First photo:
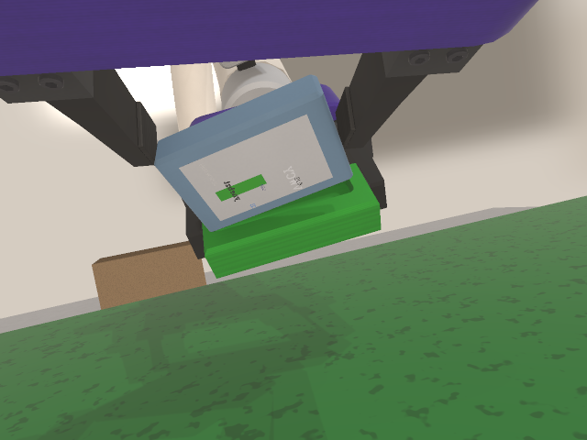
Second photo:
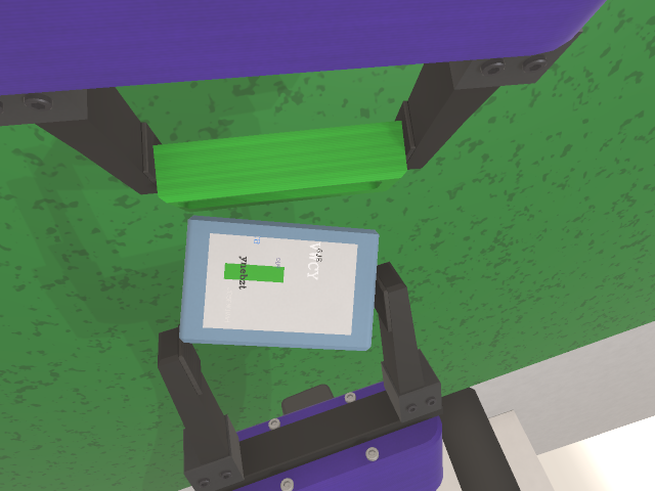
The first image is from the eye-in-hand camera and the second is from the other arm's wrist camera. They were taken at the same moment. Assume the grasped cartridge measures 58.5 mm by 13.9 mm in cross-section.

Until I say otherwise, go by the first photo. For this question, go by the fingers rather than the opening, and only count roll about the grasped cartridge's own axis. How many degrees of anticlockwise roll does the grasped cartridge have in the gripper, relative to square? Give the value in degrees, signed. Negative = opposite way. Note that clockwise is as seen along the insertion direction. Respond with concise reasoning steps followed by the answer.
Across its leading end, its midline runs from (213, 221) to (346, 169)
Square in the fingers, that would run from (213, 220) to (347, 169)
So it's rolled about 1° anticlockwise
Answer: +1
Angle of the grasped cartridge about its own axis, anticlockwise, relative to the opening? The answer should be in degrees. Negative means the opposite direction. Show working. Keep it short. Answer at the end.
Across its leading end, its midline runs from (213, 221) to (346, 169)
Matched to the opening, that would run from (213, 225) to (345, 165)
So it's rolled about 5° clockwise
Answer: -5
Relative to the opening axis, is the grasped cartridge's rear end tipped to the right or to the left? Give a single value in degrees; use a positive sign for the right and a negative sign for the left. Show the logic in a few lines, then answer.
Leading end at (278, 196)
30 mm back along its center line: (243, 136)
If it were straight, that would be at (259, 129)
The difference has a component of 16.6 px to the left
At about 3.02 px/mm, that's 16.6 / 3.02 = 5.5 mm
Its rear end leans asin(5.5 / 30) = 11° that way, so its leading end points to the right
Answer: -11
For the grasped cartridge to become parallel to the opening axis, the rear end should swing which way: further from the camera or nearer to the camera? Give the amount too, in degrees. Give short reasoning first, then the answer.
If it were straight, the grasped cartridge would be seen about 50° from end-on
It's seen about 49° from end-on
Its rear end leans 50 - 49 = 1° nearer to the camera, so its leading end points further from the camera
Answer: further, 1 degree
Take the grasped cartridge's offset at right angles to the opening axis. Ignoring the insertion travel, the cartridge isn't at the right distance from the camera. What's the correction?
Move it farther from the camera.
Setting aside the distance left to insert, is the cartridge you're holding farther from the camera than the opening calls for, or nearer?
Nearer
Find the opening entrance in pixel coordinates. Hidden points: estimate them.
(279, 200)
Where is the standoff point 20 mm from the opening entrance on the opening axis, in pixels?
(268, 161)
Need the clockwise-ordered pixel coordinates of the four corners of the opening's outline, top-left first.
(208, 208), (343, 169), (355, 190), (210, 233)
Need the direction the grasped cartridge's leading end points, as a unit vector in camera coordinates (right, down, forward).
[0.36, 0.62, 0.70]
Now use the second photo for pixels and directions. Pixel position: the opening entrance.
(282, 195)
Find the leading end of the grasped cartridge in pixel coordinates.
(285, 223)
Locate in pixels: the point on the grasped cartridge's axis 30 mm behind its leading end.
(278, 318)
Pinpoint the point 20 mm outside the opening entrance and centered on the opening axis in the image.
(289, 261)
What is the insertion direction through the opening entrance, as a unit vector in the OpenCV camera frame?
[-0.11, -0.99, 0.03]
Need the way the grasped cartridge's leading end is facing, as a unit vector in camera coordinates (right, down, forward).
[0.07, -1.00, 0.01]
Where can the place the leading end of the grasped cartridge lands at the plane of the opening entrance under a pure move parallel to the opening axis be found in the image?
(283, 198)
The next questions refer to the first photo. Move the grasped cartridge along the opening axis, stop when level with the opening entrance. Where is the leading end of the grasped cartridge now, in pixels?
(282, 210)
